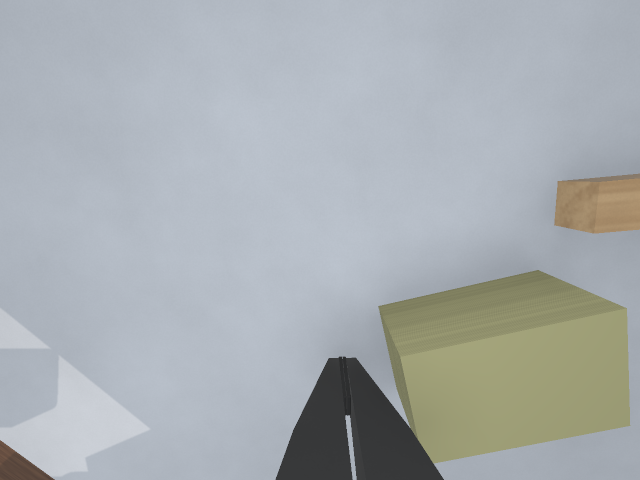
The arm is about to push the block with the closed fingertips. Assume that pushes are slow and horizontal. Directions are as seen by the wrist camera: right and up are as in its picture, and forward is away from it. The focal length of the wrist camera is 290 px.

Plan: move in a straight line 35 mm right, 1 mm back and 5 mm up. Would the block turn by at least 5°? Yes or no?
No
